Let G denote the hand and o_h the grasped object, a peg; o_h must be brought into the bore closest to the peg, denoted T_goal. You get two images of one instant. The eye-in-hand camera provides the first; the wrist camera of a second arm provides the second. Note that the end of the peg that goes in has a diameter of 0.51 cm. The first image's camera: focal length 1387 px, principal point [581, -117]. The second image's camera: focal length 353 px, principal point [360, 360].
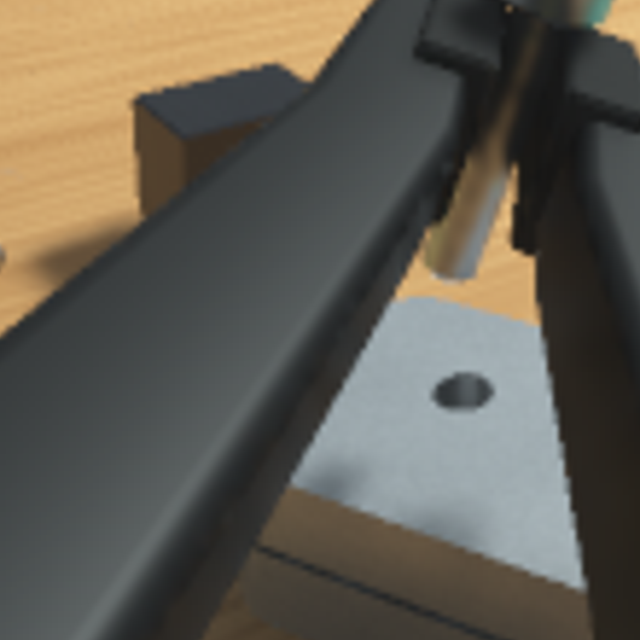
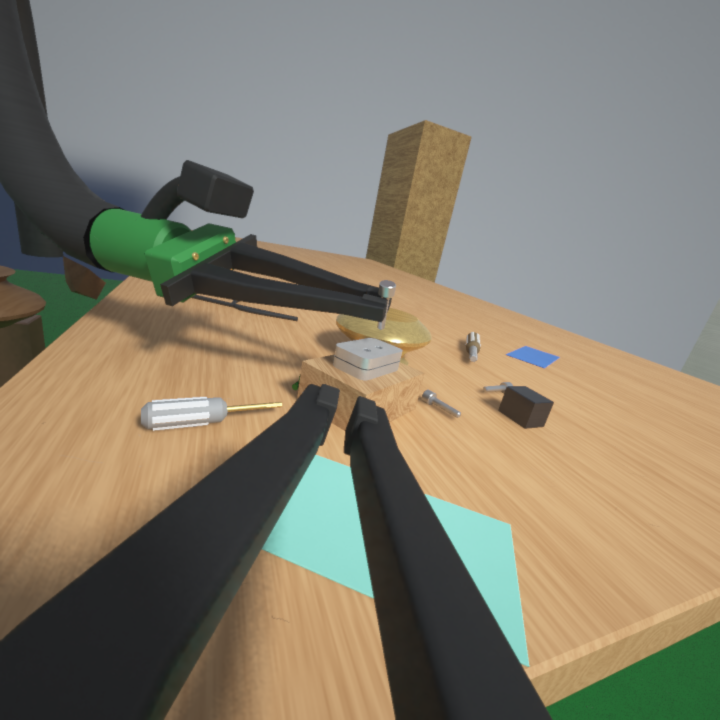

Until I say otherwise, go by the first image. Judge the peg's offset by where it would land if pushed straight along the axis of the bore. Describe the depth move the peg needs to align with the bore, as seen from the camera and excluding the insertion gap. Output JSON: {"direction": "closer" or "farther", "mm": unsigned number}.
{"direction": "farther", "mm": 1.8}
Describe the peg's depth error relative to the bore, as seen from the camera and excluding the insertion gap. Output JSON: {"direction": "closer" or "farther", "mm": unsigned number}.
{"direction": "closer", "mm": 1.8}
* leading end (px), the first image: [445, 271]
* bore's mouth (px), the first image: [462, 391]
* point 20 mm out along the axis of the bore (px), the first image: [461, 188]
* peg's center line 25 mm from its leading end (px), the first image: [541, 12]
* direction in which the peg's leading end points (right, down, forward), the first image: [-0.34, 0.91, 0.22]
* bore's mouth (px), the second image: [379, 347]
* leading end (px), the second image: [380, 328]
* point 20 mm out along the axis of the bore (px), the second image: [385, 319]
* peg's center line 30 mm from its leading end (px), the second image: [387, 288]
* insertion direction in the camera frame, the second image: [-0.18, 0.92, 0.34]
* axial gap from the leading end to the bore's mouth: 13.1 mm
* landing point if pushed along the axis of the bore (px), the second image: [376, 346]
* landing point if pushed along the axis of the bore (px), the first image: [446, 404]
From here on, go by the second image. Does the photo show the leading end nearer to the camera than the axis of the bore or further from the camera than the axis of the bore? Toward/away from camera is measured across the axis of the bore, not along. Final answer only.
further
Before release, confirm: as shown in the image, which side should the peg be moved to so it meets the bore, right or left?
Right
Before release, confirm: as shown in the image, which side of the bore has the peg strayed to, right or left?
Left
